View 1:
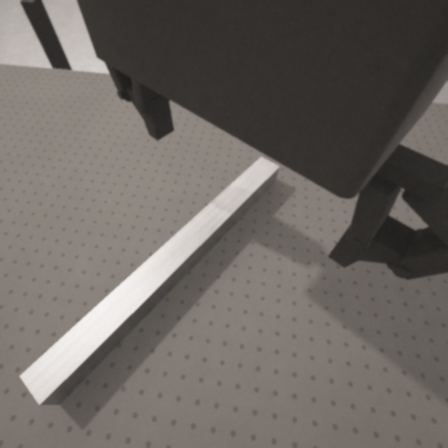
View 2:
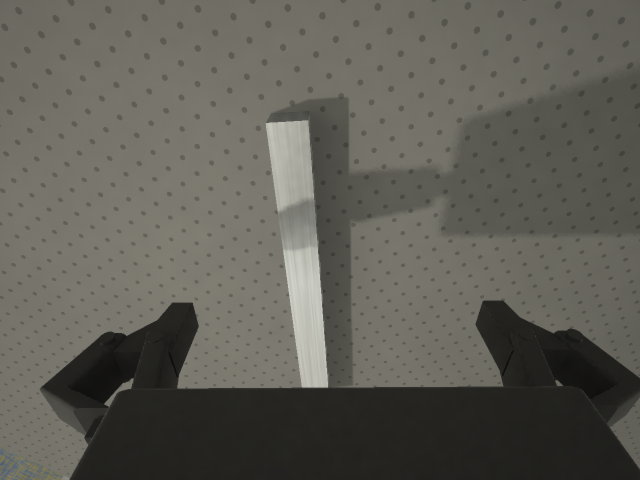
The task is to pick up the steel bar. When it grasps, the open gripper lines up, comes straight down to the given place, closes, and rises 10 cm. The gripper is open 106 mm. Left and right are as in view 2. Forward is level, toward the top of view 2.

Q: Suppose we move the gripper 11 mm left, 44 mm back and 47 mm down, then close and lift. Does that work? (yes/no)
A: yes

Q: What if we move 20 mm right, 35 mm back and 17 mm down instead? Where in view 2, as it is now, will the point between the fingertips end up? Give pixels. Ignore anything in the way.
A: (375, 343)

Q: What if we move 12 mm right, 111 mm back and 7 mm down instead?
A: (352, 452)
